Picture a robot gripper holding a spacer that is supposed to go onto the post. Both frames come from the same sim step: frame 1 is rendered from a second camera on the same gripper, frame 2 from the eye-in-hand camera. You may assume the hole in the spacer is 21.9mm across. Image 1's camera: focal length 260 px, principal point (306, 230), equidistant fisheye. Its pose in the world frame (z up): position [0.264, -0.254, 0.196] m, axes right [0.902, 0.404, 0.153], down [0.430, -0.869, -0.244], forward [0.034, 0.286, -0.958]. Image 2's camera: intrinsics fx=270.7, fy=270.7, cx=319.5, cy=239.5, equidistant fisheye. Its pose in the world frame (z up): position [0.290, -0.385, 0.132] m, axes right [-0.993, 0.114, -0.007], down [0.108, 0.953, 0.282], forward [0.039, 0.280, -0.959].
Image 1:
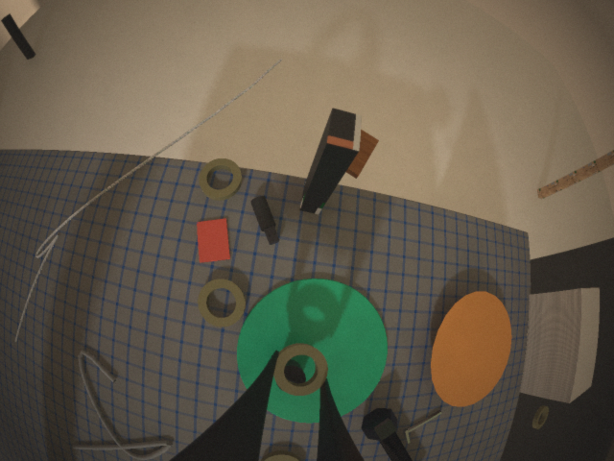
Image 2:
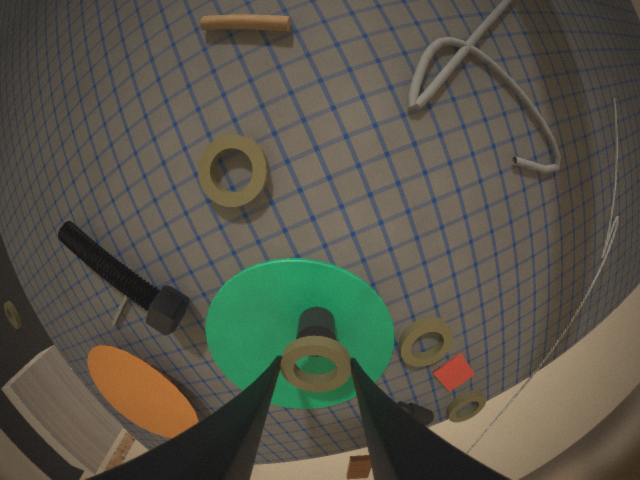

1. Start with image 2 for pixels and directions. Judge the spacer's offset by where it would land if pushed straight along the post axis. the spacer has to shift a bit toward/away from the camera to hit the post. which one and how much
toward, 10.3 mm
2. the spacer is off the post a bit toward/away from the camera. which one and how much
away, 10.3 mm
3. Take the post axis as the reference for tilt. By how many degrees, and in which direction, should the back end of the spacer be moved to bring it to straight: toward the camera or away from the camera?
3°, toward the camera
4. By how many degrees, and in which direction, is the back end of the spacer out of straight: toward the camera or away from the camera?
3°, away from the camera
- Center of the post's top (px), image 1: (290, 379)
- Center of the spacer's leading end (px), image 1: (299, 368)
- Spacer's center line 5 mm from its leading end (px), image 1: (300, 370)
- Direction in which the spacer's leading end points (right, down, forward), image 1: [-0.21, 0.27, 0.94]
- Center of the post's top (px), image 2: (316, 341)
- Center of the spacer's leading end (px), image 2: (316, 360)
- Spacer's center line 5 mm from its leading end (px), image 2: (315, 367)
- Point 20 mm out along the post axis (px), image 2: (315, 368)
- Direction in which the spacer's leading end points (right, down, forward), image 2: [0.05, -0.33, 0.94]
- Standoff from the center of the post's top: 3.1 mm
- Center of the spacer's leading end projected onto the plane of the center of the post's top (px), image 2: (316, 356)
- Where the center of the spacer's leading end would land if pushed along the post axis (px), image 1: (298, 367)
